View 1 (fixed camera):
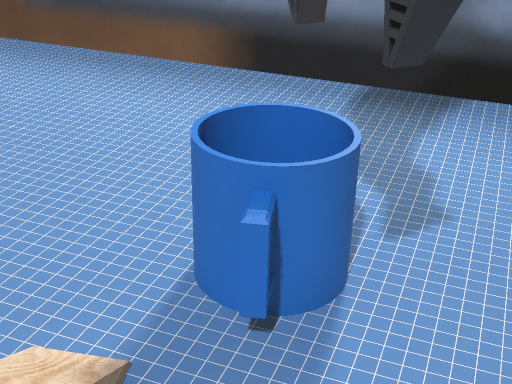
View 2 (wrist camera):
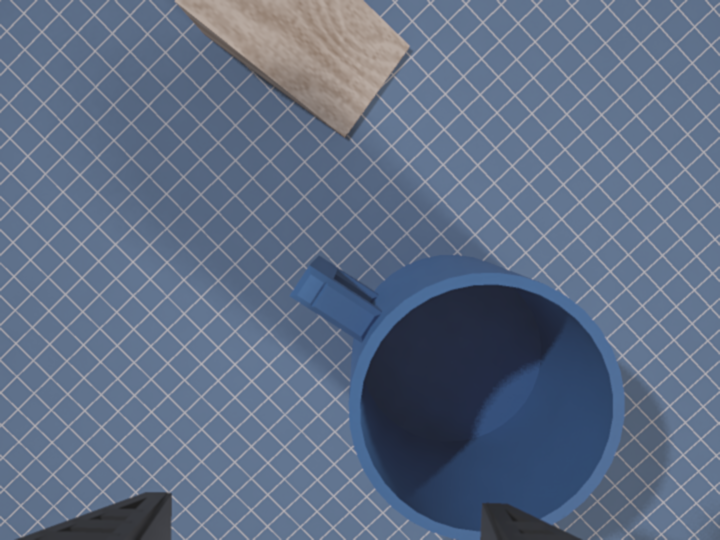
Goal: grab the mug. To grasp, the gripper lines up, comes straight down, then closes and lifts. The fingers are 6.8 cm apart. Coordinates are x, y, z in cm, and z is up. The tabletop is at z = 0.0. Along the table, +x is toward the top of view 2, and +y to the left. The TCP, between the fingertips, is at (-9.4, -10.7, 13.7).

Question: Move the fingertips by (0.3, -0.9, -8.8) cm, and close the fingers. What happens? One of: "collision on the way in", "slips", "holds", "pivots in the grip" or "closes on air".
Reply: holds

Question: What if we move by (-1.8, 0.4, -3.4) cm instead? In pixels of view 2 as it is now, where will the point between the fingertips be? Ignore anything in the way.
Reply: (320, 527)
